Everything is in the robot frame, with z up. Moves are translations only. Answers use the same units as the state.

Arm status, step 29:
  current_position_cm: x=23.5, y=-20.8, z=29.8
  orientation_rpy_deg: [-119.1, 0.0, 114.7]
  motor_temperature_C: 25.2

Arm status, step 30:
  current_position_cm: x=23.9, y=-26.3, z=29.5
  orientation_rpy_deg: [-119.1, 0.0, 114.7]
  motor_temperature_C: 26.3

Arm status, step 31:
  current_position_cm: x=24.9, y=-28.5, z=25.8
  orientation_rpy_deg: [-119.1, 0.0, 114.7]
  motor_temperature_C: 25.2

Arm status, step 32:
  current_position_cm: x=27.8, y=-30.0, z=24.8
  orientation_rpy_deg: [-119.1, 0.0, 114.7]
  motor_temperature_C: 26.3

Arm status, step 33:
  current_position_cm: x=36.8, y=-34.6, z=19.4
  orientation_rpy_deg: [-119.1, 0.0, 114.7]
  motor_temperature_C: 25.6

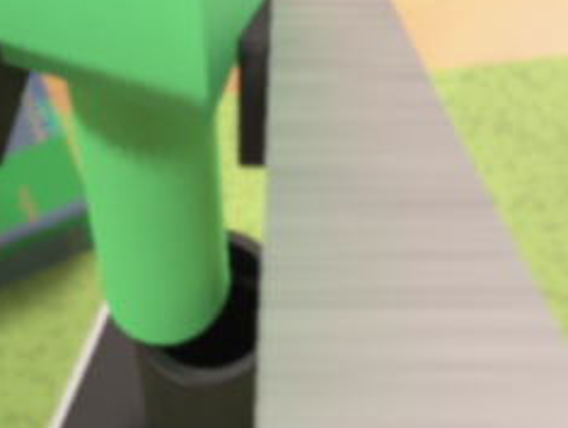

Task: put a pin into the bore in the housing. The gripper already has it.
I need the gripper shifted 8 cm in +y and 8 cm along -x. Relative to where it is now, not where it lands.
x=-8.0, y=8.0, z=0.0
